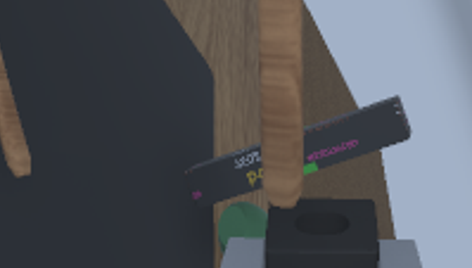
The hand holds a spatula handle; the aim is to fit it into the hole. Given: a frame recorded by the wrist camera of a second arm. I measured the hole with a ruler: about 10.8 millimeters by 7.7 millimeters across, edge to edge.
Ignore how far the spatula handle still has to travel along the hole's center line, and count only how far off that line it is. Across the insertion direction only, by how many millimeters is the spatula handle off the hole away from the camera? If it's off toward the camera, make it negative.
+6.3 mm
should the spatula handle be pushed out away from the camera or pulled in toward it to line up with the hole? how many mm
pulled in toward the camera, 6.3 mm
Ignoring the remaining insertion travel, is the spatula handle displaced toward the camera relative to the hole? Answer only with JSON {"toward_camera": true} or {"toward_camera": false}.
{"toward_camera": false}
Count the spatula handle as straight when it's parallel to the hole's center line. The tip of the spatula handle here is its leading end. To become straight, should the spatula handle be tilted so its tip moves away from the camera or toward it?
It should be tilted so its tip moves away from the camera.
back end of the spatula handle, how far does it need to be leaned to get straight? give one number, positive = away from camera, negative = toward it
-8.7°
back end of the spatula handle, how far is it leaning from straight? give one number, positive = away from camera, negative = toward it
+8.7°
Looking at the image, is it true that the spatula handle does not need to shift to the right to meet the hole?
No
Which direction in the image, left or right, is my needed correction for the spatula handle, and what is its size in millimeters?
Right, 7.7 mm
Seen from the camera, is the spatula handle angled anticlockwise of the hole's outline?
No
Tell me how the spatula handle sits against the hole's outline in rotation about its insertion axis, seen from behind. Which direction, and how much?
Clockwise, 18.0 degrees
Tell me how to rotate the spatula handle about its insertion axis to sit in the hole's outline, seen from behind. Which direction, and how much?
Counterclockwise, 18.0 degrees
